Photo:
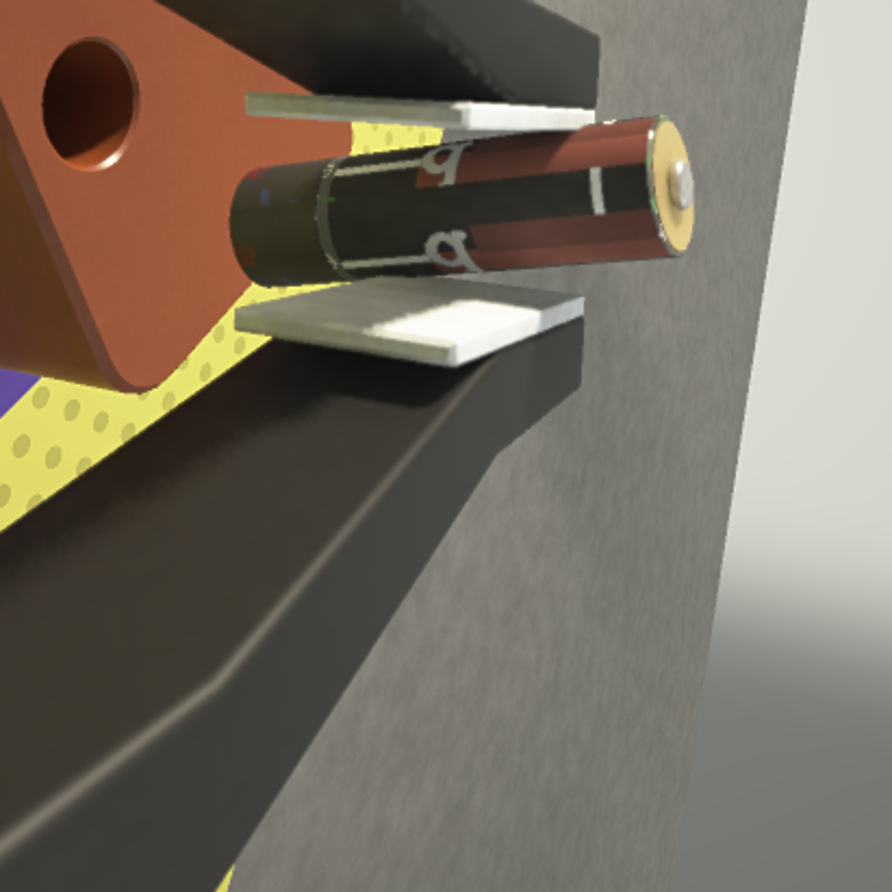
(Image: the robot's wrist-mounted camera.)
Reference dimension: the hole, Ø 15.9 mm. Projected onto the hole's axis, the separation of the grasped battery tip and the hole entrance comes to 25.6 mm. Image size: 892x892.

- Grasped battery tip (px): [265, 227]
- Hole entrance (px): [93, 104]
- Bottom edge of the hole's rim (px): [86, 167]
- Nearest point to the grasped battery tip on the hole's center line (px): [260, 115]
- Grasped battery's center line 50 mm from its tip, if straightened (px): [679, 275]
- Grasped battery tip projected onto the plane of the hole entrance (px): [99, 208]

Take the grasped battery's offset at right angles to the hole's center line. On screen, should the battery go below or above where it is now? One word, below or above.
above

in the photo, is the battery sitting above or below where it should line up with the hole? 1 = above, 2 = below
2

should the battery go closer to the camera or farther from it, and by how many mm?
closer to the camera, 3 mm

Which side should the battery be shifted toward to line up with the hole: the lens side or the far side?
the lens side

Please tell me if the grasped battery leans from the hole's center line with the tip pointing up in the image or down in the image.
Down

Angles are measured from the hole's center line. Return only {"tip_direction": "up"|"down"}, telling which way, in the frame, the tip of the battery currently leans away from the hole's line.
{"tip_direction": "down"}

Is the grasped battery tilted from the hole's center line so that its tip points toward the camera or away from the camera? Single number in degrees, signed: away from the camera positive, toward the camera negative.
2

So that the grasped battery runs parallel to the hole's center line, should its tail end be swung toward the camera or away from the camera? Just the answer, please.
Away
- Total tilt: 10 degrees
